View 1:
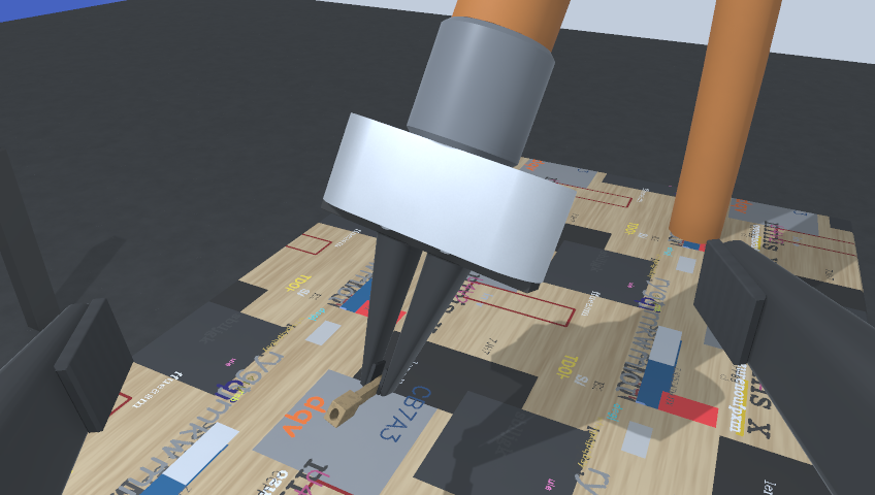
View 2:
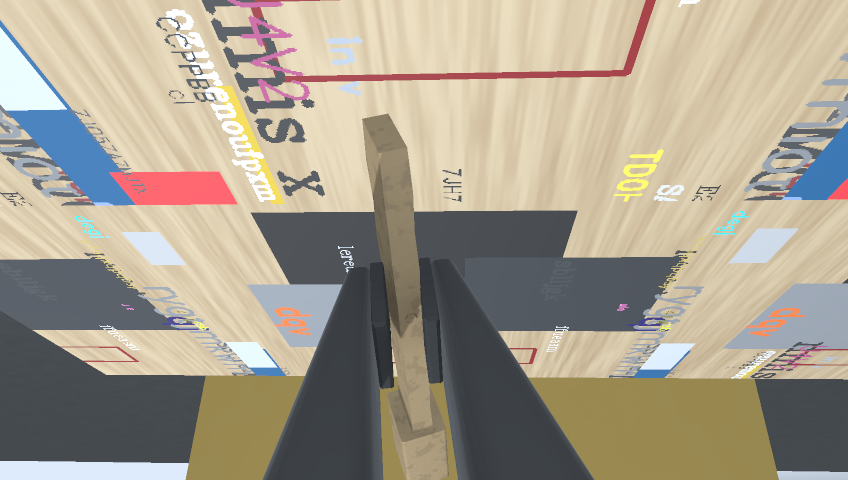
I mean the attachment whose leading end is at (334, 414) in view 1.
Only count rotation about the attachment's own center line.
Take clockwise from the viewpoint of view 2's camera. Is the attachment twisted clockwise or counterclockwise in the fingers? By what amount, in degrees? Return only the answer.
12 degrees counterclockwise
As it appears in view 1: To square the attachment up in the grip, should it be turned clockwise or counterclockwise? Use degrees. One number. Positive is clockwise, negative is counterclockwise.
-12
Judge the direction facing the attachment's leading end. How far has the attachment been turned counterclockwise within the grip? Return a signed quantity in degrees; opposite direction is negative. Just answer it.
-12
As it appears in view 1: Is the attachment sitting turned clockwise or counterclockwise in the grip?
clockwise
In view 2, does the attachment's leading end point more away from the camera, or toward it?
away
